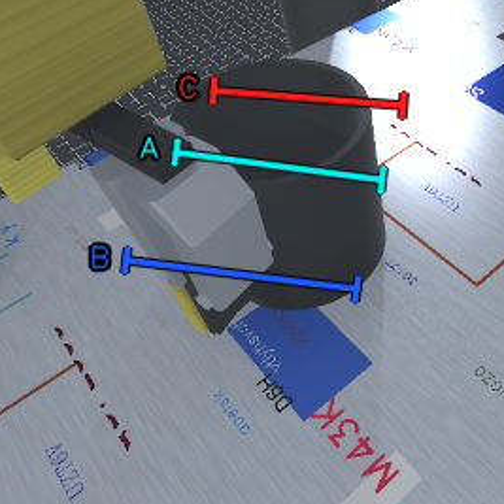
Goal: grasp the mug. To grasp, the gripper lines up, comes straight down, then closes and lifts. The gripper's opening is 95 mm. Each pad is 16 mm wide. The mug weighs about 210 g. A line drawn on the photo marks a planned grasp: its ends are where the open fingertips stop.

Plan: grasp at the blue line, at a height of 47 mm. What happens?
It's held firmly, and lifts cleanly.
